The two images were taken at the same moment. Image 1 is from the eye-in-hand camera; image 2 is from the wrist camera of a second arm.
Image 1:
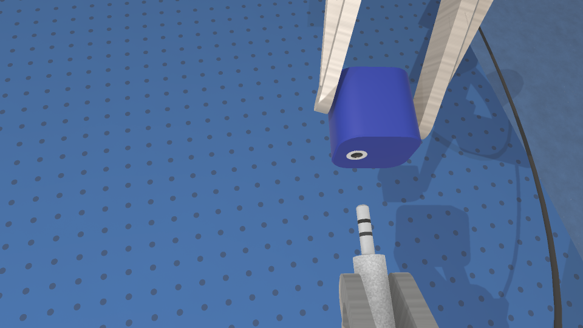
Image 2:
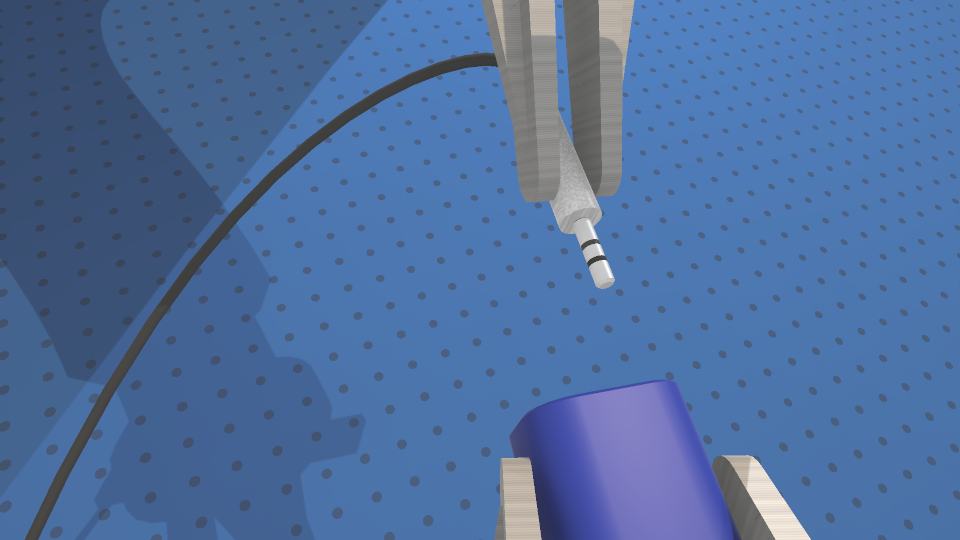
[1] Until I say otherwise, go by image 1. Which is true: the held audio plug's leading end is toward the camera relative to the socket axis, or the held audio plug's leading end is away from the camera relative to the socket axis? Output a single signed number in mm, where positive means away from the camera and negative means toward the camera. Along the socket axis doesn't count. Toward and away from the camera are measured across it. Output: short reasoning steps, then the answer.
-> Image 1: tip at [362, 205], socket at [356, 155]
Image 2: tip at [606, 285], socket at [618, 405]
Let g be the gap along the axis, d the offset away from image 1's camera, and s the offset to the right in image 1
s ≈ -0.1 mm
In image 1 it looks 14.3 mm out along the axis: 0.91 g + 0.42 d = 14.3
In image 2 it looks 5.0 mm across the axis (right is positive): -0.65 d - 0.76 s = 5.0
Solving: g = 19.2 mm, d = -7.6 mm
=> -7.6
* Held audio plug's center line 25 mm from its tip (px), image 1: [374, 301]
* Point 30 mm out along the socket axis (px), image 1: [367, 249]
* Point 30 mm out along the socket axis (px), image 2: [566, 257]
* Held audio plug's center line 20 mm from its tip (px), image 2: [570, 196]
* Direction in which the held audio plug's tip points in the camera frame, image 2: [0.24, 0.85, -0.47]
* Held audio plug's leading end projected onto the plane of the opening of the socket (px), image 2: [646, 390]
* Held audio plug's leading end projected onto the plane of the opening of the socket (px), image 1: [355, 144]
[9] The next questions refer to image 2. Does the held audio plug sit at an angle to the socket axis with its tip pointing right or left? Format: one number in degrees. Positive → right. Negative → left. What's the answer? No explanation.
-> 1
